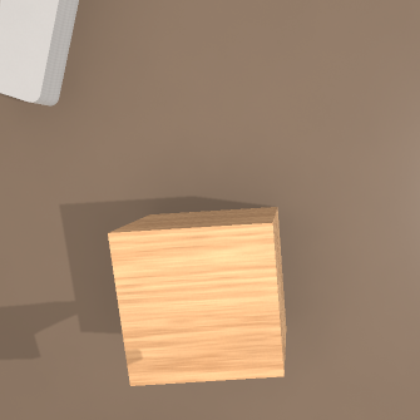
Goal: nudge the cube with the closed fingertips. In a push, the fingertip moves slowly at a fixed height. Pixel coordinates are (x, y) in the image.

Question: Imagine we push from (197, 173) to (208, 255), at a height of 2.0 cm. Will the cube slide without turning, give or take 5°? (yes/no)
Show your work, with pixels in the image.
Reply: In the image, it goes mostly down.
The center of mass is at (210, 288). Projected to the push's height, it's at (214, 282).
The push's line passes through the center of mass.
Pushing down, through the center of mass, slides it with almost no turn.
Answer: yes
